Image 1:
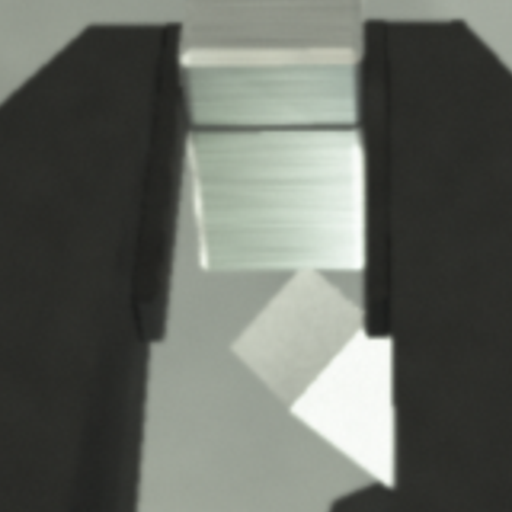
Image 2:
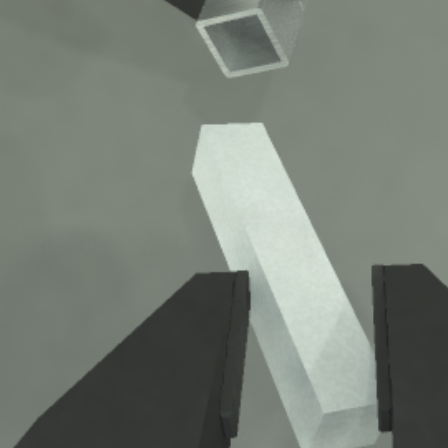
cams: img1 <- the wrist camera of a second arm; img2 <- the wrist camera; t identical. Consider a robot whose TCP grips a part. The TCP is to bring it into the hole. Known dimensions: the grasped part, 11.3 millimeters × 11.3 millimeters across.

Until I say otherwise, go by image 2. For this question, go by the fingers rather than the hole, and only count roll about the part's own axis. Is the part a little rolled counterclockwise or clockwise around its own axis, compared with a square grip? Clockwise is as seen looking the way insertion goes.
Clockwise
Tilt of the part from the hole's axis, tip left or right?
Left
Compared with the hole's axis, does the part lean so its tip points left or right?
Left
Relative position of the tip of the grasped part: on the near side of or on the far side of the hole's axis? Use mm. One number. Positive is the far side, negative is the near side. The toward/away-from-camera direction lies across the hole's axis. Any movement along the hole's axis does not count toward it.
4
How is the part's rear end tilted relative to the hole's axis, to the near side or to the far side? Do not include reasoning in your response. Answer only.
Near side
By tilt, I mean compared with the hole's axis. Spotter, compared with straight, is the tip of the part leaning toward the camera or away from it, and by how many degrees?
Away from the camera, 11°
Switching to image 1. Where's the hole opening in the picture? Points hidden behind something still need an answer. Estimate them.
(287, 209)
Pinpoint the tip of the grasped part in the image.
(298, 333)
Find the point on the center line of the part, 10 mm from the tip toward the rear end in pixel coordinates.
(348, 375)
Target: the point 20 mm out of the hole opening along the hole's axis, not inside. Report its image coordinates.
(297, 357)
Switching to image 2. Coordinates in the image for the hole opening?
(242, 44)
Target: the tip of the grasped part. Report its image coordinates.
(226, 148)
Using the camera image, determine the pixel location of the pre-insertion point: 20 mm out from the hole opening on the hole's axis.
(218, 114)
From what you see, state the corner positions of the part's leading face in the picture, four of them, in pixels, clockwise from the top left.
(201, 124), (262, 122), (250, 169), (191, 172)
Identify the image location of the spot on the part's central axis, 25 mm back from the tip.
(270, 246)
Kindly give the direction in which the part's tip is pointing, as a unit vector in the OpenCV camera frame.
[-0.37, -0.71, 0.60]
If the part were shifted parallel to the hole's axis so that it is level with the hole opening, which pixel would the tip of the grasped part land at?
(253, 66)
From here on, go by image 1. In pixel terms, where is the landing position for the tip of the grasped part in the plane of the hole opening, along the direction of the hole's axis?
(287, 165)
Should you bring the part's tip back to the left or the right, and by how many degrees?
The right, 29°
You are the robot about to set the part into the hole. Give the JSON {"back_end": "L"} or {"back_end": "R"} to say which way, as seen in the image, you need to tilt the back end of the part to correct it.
{"back_end": "L"}
